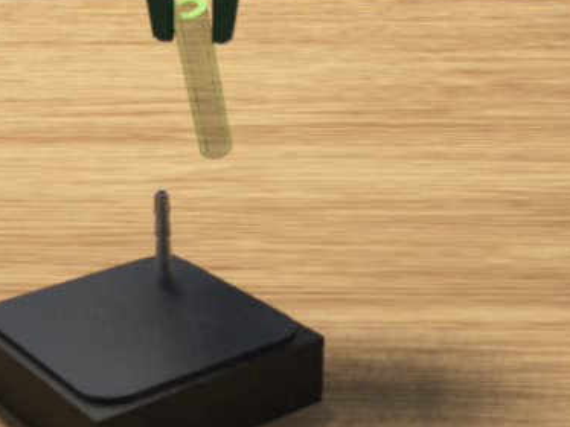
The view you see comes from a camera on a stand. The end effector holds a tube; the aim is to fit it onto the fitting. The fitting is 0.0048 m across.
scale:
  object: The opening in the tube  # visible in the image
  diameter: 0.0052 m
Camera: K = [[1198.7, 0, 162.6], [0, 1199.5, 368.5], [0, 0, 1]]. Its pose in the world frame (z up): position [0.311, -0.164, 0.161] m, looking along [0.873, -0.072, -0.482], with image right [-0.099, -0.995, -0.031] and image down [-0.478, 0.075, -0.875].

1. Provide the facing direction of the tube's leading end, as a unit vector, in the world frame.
[0.31, -0.19, -0.93]
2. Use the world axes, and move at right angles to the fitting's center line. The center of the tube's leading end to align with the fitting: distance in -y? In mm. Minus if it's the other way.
-16.0
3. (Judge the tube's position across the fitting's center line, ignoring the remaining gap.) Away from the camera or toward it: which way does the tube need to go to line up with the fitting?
toward
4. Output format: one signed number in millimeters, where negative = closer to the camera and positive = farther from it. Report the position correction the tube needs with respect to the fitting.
-8.7
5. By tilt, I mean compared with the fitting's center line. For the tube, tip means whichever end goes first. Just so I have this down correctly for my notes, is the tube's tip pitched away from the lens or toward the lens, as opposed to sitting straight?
Away
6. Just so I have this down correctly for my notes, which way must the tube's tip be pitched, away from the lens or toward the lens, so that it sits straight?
Toward
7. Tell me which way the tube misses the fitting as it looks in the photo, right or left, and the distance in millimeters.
Right, 15.1 millimeters
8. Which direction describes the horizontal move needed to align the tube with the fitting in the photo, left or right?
Left
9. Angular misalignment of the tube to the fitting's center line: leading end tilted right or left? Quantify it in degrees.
9° right
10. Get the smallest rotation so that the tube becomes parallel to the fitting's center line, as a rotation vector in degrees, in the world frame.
[11, 18, 0]
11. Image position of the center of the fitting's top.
(161, 191)
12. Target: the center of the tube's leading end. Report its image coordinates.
(216, 149)
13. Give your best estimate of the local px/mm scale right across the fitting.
3.7
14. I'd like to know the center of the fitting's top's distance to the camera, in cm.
32.6 cm
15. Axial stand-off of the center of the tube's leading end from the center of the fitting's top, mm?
8.6 mm
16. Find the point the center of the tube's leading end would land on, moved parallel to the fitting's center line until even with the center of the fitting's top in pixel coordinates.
(216, 179)
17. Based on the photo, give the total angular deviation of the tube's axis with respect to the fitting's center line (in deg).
21
